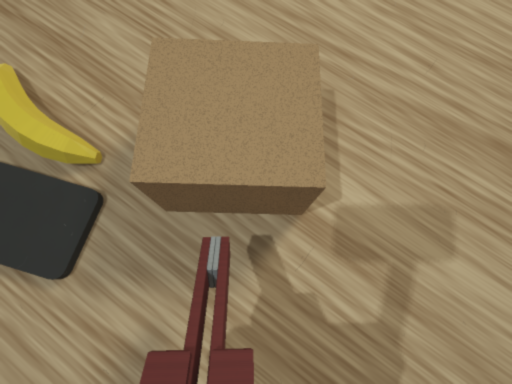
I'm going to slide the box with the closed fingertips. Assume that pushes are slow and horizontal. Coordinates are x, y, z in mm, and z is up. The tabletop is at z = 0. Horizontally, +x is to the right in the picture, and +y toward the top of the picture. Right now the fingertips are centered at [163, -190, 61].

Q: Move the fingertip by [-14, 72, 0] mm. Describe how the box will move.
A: It slides, and turns clockwise by about 20° (seen from above).

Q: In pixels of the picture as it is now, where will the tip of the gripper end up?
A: [198, 124]

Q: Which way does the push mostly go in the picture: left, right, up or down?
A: up

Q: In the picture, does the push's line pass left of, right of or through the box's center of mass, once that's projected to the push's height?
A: Left of it

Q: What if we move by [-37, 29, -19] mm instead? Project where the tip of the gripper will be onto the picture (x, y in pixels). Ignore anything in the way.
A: [162, 201]
